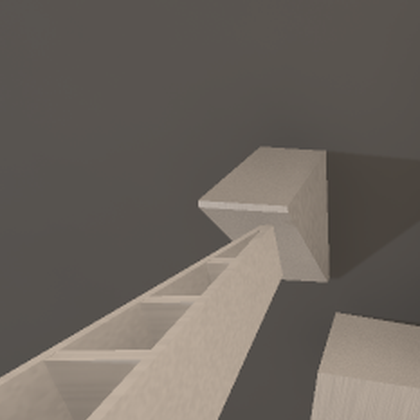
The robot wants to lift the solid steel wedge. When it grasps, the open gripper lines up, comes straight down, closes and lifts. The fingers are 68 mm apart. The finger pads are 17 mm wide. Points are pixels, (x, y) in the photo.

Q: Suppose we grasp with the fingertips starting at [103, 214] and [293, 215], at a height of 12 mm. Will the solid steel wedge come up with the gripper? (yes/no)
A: no
